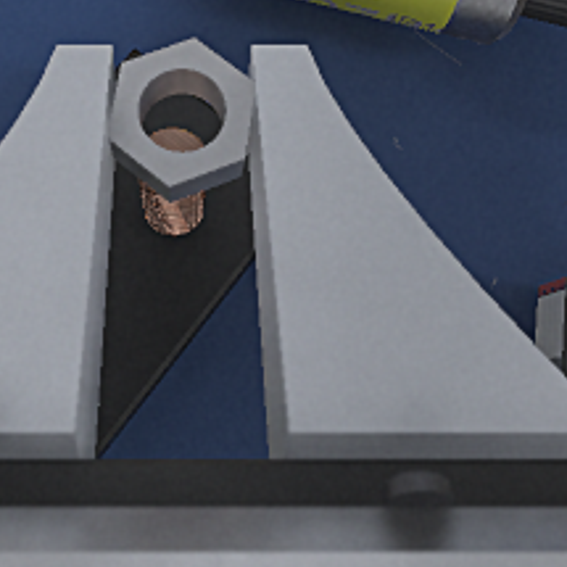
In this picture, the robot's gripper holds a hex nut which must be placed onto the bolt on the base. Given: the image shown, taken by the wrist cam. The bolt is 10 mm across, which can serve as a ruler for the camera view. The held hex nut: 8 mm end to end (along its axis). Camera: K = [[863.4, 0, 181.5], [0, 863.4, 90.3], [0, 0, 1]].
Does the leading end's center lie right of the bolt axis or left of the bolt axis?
right
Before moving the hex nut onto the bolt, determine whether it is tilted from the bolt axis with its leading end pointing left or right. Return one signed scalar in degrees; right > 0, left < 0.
0
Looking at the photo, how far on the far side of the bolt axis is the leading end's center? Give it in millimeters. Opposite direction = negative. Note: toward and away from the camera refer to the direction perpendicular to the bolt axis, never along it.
+1
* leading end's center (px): [182, 132]
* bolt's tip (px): [172, 161]
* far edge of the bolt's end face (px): [171, 127]
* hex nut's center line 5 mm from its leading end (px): [182, 119]
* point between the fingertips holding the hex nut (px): [181, 80]
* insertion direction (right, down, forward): [0.00, 0.35, 0.94]
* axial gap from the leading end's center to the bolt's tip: 9 mm
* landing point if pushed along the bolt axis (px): [182, 153]
